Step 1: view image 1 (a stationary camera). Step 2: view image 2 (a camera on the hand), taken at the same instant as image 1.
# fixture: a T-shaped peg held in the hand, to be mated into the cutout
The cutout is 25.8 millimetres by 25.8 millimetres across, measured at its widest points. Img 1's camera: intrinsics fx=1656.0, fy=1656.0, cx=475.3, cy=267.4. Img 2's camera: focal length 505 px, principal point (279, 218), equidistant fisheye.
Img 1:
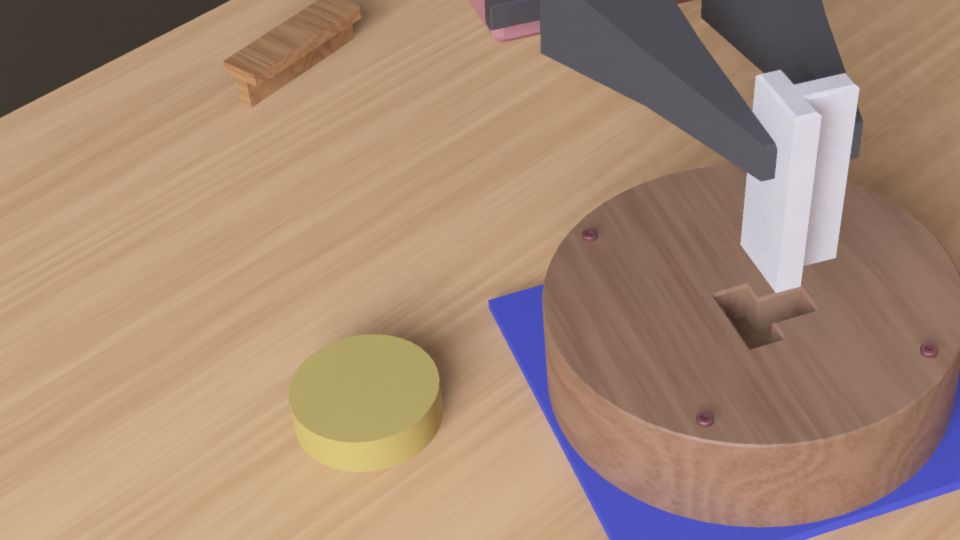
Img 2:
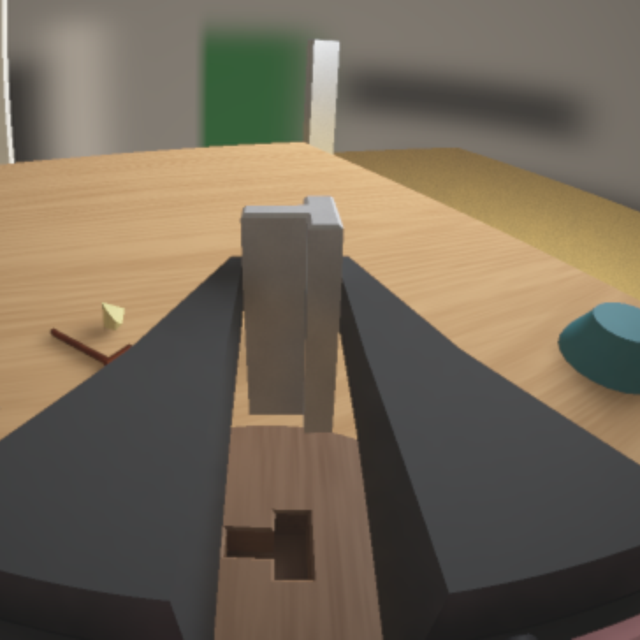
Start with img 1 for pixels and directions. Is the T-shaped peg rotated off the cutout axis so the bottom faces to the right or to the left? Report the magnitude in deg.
2° left
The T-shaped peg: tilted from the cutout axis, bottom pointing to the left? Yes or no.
yes
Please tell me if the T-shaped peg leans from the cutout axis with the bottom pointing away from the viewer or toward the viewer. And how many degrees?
1° toward
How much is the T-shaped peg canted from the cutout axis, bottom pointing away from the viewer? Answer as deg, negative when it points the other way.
-1
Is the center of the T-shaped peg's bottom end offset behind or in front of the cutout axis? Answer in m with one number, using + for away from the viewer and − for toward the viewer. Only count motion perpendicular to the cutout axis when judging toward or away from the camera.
-0.021
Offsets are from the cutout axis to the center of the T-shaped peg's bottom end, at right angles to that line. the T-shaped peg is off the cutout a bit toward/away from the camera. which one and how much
toward, 21 mm
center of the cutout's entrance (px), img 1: (770, 309)
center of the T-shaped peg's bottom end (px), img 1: (793, 261)
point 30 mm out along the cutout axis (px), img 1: (774, 235)
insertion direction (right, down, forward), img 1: [0.08, 0.75, 0.66]
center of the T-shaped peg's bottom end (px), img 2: (289, 408)
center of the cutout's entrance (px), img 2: (267, 543)
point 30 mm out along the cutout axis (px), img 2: (270, 483)
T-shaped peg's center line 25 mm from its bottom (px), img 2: (289, 337)
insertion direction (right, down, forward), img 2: [-0.04, 0.94, 0.33]
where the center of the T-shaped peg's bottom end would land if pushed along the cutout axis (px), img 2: (283, 492)
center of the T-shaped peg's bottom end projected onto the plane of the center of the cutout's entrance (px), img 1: (787, 357)
